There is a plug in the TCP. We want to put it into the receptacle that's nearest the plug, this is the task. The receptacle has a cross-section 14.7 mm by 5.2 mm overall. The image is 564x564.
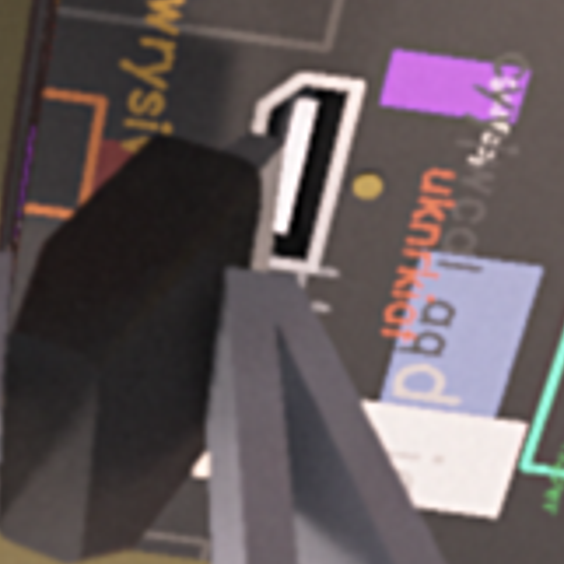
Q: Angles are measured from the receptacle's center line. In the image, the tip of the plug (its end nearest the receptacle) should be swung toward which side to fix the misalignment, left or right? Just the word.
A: left

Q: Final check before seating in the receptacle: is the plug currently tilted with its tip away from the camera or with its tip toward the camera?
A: It is tilted with its tip 8° away from the camera.

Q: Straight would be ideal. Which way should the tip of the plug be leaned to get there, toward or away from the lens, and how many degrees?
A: Toward the lens, 8°

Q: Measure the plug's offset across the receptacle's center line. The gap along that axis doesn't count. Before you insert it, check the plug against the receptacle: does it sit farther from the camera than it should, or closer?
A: Closer

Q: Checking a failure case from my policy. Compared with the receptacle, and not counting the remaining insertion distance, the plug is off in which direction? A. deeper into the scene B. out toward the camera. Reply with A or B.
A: B

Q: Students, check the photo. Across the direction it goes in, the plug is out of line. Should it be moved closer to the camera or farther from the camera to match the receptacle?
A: Farther

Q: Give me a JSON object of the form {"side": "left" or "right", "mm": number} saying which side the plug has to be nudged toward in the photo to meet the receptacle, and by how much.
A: {"side": "right", "mm": 3.6}

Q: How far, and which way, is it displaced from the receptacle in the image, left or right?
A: 3.6 mm left

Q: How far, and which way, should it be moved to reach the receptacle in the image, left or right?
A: 3.6 mm right

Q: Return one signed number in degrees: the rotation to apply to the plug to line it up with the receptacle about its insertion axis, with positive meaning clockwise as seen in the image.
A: 5
